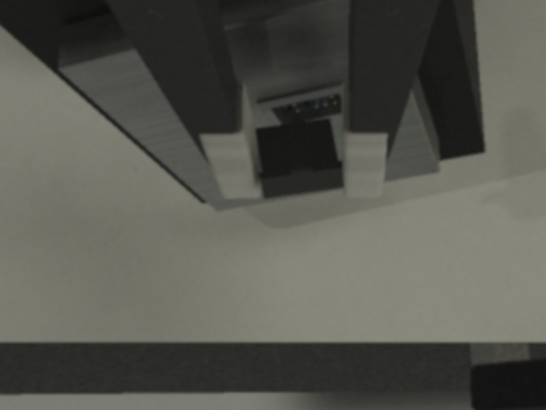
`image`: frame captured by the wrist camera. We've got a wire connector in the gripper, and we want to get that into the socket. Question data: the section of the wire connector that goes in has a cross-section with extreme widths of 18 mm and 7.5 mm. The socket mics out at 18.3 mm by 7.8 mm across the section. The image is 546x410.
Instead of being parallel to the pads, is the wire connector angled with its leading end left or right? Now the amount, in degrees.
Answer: Left, 9°
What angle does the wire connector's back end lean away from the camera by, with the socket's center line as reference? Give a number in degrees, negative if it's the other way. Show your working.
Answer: If it were straight, the wire connector would be seen about 57° from end-on
It's seen about 51° from end-on
Its back end leans 57 - 51 = 6° closer to the camera, so its leading end points farther from the camera
Answer: -6
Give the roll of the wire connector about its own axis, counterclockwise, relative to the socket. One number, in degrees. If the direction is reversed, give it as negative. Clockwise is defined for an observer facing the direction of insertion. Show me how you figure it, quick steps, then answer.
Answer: Across its leading end, its midline runs from (257, 137) to (330, 127)
Matched to the socket, that would run from (260, 144) to (328, 120)
So it's rolled about 18° clockwise
Answer: -18
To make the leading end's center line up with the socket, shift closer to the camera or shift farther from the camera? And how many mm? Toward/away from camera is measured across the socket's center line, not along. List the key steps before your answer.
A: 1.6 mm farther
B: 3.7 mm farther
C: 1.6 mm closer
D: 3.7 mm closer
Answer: Leading end at (293, 132), socket at (310, 110)
Gap along the axis ≈ 8.9 mm
Pushed straight in, it lands at (293, 100)
Its miss has a component of 9.3 px closer to the camera
Scale that way ≈ 2.5 px/mm
Offset = 9.3 / 2.5 = 3.7 mm
Answer: B
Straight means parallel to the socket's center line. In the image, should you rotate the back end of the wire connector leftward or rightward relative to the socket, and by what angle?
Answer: Leftward, 8°
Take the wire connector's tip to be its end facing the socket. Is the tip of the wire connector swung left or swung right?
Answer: It's swung left.
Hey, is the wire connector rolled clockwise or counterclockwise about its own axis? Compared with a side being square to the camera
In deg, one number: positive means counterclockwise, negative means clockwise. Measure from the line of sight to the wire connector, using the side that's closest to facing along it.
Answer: -2
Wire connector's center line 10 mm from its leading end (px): (300, 167)
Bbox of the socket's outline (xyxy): [270, 93, 349, 125]
